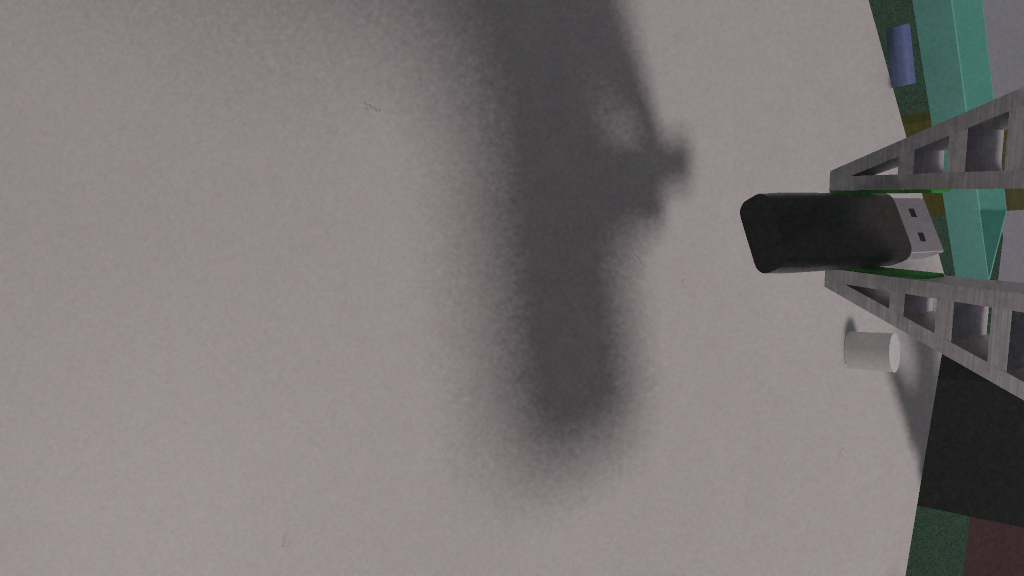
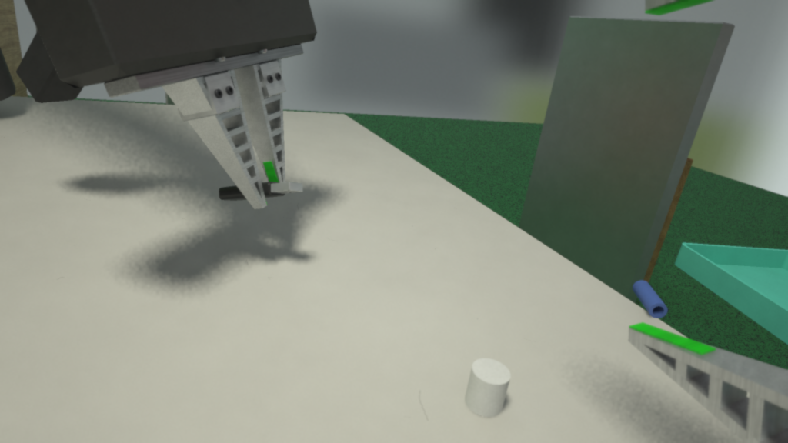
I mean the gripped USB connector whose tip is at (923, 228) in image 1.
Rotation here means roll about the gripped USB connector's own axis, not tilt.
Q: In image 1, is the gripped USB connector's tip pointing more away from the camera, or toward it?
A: away
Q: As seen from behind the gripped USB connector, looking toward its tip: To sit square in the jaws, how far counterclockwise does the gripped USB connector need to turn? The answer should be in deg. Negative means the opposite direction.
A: -24.9
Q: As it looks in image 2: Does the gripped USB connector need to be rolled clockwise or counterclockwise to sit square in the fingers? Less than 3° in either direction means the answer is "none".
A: counterclockwise
